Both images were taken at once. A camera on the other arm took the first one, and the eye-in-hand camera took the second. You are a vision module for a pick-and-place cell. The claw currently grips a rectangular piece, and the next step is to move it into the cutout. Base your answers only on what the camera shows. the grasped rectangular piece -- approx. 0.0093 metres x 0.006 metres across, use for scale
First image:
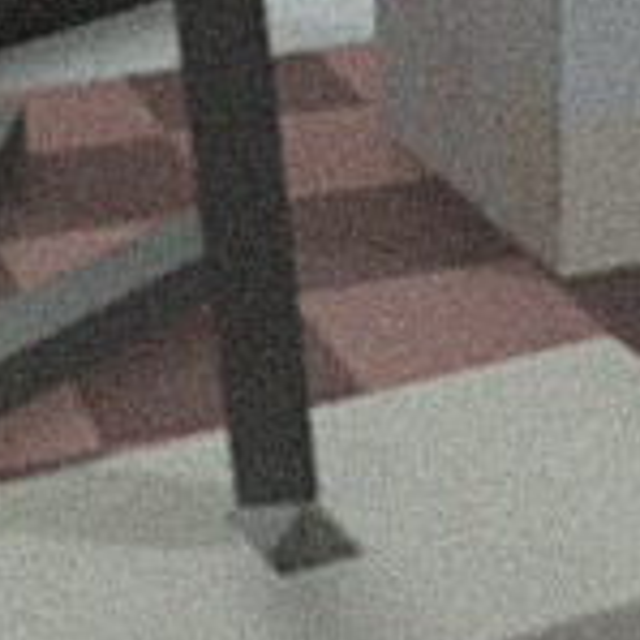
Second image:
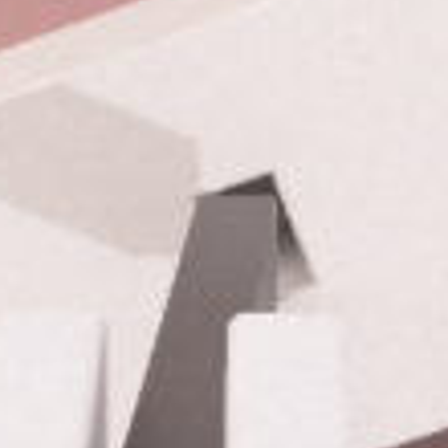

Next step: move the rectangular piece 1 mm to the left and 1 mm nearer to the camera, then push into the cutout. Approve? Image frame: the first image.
No. That move goes the wrong way. Tilt the rectangular piece's rear end 3° to the right and 2° further from the camera, pivoting on its leading end. Twist it 21° anticlockwise, as seen from its rear end. Move the rectangular piece 1 mm to the right and 1 mm nearer to the camera. Then push it straight in.
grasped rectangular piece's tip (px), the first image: (275, 476)
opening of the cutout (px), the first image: (294, 533)
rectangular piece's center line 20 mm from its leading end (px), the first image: (245, 224)
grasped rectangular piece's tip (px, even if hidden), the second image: (238, 250)
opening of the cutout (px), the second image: (254, 243)
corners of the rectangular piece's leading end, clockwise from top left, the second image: (205, 197), (271, 200), (270, 302), (205, 300)
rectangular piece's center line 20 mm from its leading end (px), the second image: (214, 351)
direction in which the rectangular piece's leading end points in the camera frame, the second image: [0.10, -0.22, 0.97]
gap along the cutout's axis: 4 mm
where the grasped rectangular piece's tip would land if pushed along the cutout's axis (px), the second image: (239, 232)
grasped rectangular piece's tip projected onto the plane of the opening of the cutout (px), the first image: (278, 529)
